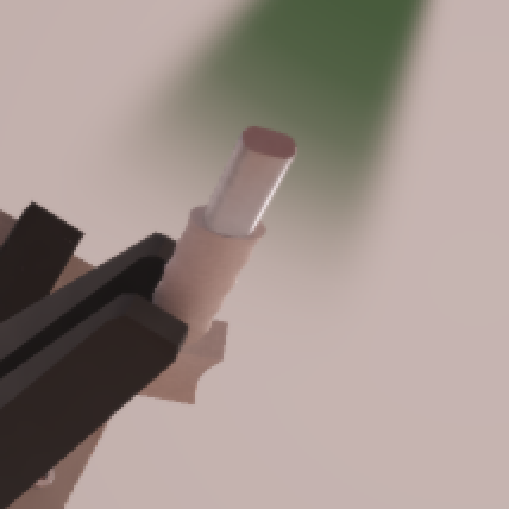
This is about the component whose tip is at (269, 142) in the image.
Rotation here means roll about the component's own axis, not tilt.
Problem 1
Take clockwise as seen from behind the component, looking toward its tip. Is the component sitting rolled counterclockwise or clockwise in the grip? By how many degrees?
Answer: clockwise, 15.6°
